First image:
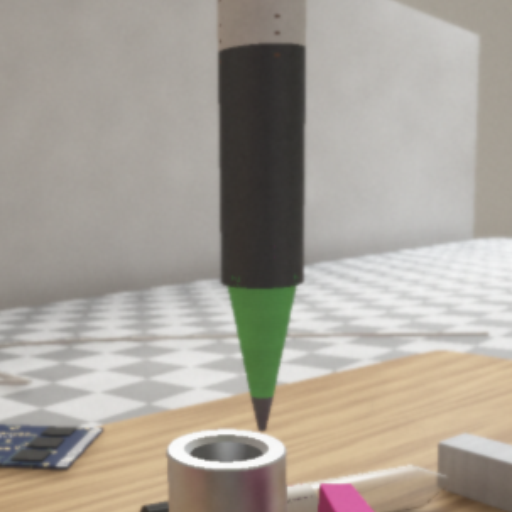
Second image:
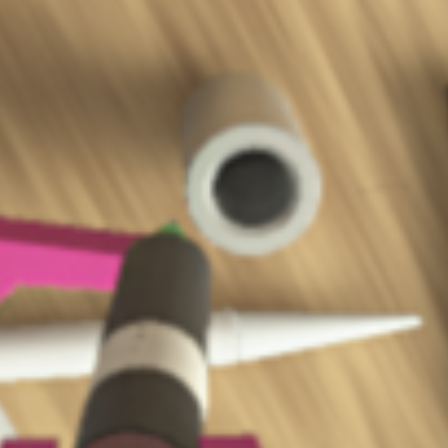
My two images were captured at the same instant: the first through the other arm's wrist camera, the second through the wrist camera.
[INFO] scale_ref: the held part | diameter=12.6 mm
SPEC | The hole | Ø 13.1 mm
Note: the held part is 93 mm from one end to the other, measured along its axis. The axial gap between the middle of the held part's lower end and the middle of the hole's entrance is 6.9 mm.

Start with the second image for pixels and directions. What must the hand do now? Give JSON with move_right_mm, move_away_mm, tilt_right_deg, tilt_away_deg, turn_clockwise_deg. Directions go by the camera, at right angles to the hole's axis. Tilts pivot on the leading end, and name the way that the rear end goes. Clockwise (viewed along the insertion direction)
{"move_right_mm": 12.9, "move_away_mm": -1.4, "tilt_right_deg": 3, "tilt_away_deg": 0, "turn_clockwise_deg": 0}
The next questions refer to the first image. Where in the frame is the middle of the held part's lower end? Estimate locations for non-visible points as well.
(262, 430)
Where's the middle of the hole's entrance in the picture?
(225, 447)
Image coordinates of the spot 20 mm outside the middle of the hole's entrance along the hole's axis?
(223, 337)
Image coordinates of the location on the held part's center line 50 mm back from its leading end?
(261, 107)
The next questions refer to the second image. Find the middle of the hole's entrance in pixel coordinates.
(252, 190)
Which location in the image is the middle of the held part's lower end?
(172, 223)
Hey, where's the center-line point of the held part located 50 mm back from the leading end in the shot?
(153, 349)
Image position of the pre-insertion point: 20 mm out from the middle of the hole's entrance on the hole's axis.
(262, 228)
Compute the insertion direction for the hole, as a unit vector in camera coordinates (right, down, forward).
[0.02, -0.23, 0.97]
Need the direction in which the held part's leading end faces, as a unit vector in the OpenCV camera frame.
[0.07, -0.23, 0.97]
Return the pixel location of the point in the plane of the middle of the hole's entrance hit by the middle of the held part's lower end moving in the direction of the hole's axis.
(172, 210)
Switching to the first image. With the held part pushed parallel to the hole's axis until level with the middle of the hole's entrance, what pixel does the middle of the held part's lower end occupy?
(262, 471)
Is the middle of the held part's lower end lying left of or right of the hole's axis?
Right
